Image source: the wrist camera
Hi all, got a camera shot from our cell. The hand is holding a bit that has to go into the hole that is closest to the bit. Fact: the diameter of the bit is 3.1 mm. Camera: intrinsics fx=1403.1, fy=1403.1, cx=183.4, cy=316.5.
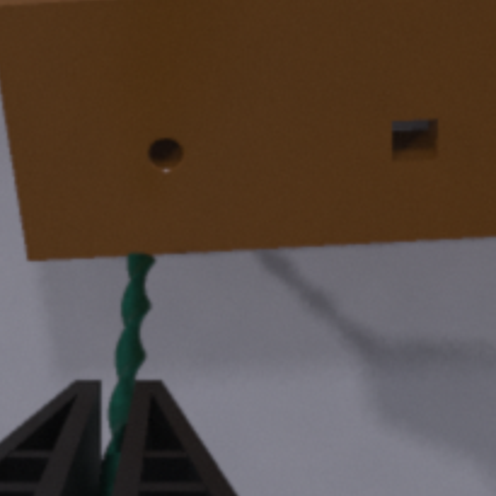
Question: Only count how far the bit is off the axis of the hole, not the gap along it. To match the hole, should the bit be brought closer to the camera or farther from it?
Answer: Closer
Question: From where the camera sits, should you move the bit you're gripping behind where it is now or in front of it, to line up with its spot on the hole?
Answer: In front
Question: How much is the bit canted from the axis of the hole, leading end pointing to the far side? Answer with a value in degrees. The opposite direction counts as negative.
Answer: -5
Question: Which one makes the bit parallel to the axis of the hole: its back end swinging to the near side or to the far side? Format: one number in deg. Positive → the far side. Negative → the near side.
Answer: -5
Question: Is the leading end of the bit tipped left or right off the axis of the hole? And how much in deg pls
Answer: right, 1°
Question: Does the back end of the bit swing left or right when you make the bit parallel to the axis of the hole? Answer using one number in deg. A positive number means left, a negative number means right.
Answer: -1
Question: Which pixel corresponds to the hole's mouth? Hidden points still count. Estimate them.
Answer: [166, 154]
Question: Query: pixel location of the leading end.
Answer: [141, 258]
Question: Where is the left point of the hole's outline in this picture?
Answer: [148, 153]
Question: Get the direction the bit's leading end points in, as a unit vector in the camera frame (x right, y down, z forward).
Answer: [0.04, -0.63, 0.77]
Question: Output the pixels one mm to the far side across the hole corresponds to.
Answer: 8.4
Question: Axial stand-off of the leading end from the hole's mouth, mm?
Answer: 7 mm
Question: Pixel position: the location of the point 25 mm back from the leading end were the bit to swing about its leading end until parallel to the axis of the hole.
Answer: [129, 402]
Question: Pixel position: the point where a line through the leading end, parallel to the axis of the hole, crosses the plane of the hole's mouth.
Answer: [144, 223]
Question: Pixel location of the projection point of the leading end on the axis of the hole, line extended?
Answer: [163, 187]
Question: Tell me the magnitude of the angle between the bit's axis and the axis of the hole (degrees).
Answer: 5°
